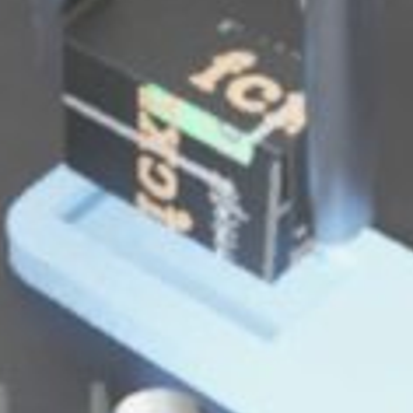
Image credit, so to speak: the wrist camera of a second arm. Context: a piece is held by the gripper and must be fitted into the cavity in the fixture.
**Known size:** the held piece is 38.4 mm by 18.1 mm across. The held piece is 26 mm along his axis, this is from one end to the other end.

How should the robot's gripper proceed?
It's lined up and straight, so push it straight in.
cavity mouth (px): [202, 236]
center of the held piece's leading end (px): [203, 194]
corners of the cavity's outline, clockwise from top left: [60, 211], [141, 146], [350, 261], [269, 335]
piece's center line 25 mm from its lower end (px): [209, 64]
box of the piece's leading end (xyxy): [65, 109, 346, 288]
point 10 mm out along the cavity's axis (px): [204, 188]
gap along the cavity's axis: 9.0 mm
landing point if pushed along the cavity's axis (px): [201, 237]
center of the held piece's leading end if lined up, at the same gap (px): [204, 192]
